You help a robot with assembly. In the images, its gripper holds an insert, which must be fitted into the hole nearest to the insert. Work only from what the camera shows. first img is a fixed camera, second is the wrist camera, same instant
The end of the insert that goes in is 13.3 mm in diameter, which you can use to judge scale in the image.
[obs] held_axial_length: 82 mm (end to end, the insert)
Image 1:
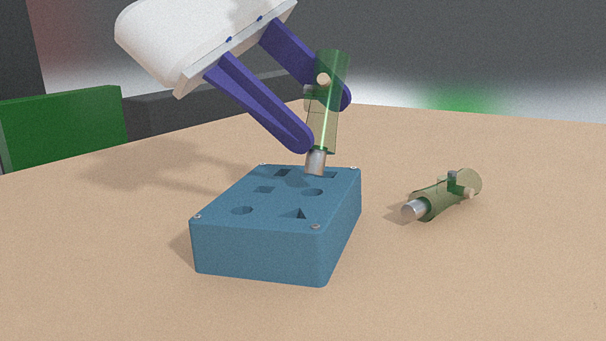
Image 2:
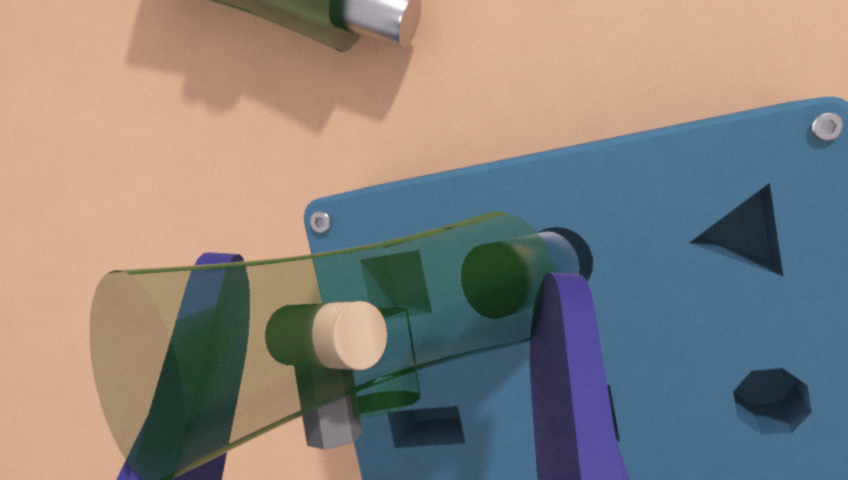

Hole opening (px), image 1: x=311, y=192
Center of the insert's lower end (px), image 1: x=313, y=174
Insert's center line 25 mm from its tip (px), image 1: x=319, y=137
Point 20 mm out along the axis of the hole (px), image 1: x=310, y=163
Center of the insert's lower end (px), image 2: x=551, y=265
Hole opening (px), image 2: x=556, y=262
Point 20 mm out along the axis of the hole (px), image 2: x=542, y=283
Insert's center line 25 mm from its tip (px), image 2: x=466, y=287
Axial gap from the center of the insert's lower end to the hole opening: 12.6 mm
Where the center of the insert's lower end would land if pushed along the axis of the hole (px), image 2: x=559, y=253
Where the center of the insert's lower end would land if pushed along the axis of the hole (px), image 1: x=314, y=192

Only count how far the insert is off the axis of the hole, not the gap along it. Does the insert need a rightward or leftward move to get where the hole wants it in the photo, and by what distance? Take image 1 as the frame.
Leftward, 1.5 mm

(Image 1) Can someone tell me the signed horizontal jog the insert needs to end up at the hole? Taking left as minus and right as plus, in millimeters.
-1.5 mm

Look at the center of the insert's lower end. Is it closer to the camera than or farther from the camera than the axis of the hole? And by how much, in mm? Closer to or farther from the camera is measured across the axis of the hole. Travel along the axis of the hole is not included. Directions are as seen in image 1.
1.4 mm closer

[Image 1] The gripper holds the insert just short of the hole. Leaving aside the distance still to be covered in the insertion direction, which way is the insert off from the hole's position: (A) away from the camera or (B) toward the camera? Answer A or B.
B

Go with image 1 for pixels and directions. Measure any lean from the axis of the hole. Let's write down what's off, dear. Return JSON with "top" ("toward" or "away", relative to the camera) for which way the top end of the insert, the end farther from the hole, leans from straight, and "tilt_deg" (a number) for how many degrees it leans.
{"top": "away", "tilt_deg": 23.5}

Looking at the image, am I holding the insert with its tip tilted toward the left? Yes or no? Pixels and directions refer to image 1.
Yes

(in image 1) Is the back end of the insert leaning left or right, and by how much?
Right, 12.3°
